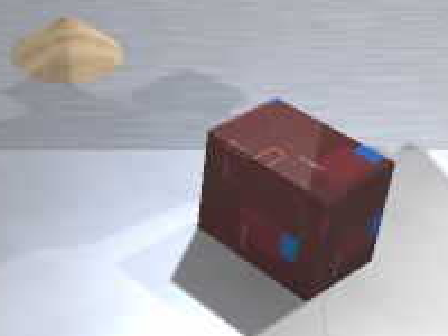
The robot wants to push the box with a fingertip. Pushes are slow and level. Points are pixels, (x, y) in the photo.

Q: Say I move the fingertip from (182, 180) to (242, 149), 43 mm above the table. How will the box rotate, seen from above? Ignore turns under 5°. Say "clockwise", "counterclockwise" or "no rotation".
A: clockwise
